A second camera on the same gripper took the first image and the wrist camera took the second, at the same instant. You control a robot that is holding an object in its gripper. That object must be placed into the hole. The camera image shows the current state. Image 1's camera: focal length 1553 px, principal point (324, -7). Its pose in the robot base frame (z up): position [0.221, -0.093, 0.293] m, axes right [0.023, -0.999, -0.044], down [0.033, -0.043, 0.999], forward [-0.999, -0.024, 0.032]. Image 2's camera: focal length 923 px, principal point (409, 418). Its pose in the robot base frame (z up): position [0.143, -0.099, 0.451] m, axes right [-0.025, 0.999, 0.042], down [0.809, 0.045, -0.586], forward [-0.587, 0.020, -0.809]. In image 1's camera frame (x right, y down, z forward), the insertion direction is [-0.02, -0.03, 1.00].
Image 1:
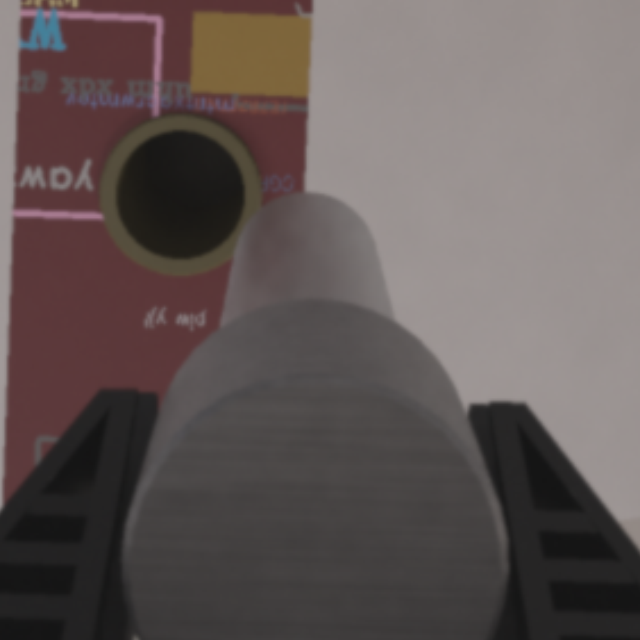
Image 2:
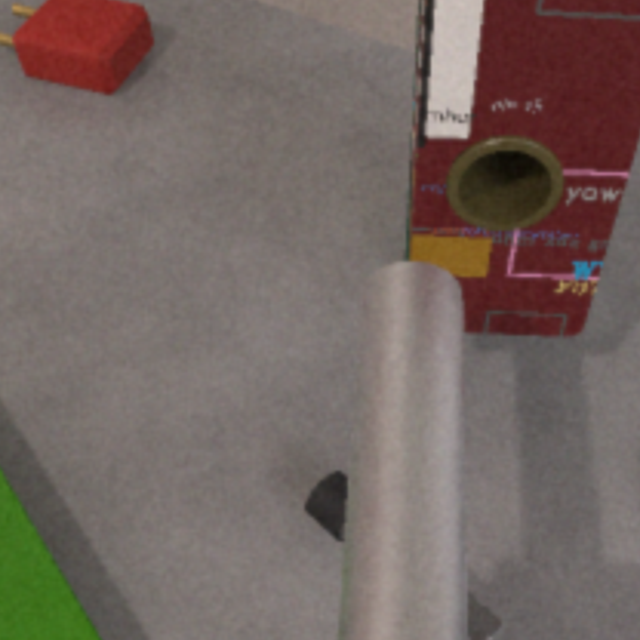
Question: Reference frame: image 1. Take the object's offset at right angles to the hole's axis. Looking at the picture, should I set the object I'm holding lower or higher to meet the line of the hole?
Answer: higher
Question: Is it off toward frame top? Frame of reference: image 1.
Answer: No
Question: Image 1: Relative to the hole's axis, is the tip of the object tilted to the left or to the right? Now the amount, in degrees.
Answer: 0°
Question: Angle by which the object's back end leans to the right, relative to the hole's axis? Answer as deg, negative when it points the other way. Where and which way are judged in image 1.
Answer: 0
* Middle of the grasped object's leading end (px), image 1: (306, 263)
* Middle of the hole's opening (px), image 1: (180, 195)
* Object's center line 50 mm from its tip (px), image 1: (309, 377)
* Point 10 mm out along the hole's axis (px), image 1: (175, 206)
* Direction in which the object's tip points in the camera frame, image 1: [-0.02, -0.03, 1.00]
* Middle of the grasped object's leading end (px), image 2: (411, 297)
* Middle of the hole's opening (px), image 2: (504, 188)
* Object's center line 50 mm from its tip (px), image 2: (405, 552)
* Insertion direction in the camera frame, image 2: [0.02, -0.81, 0.59]
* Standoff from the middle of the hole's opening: 33.0 mm
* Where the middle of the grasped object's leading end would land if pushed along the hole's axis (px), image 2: (414, 174)
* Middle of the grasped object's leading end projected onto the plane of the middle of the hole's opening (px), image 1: (304, 216)
